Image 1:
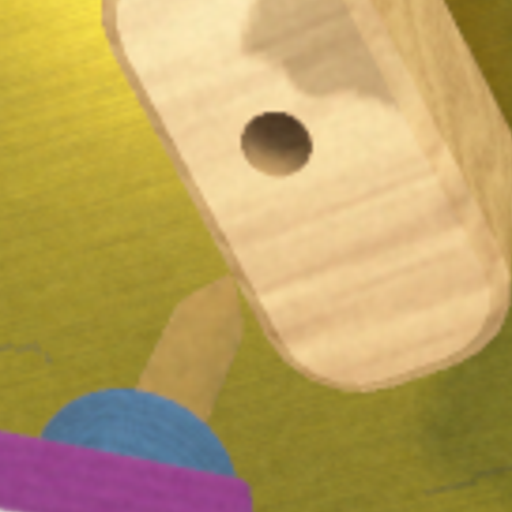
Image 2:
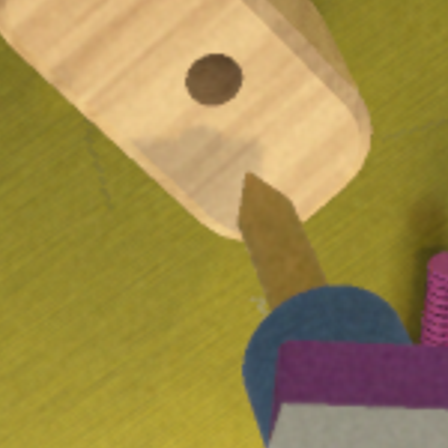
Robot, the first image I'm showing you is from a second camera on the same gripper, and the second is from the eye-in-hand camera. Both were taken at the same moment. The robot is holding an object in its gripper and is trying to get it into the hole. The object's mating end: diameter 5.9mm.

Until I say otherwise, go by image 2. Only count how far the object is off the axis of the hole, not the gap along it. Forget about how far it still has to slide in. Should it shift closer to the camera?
No
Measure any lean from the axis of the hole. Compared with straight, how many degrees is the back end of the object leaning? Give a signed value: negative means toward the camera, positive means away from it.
+2°
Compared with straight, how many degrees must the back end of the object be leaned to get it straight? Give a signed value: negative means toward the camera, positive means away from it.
-2°
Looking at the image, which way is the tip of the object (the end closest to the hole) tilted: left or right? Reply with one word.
left
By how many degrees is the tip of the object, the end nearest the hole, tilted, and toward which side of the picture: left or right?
3° to the left
